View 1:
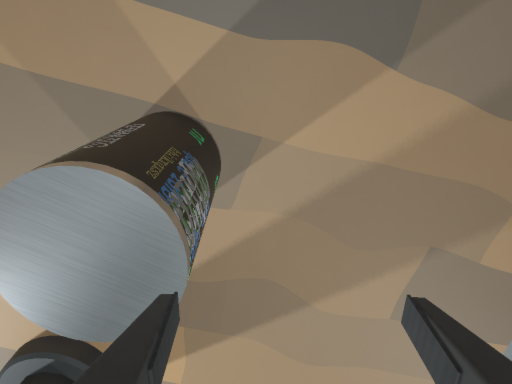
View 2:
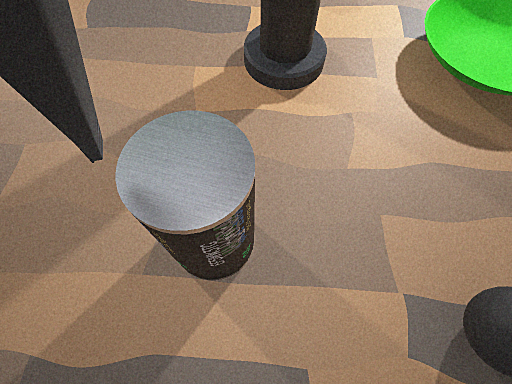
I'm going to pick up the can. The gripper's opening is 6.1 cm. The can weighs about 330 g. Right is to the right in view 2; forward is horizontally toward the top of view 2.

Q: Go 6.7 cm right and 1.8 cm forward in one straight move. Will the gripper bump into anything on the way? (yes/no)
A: no
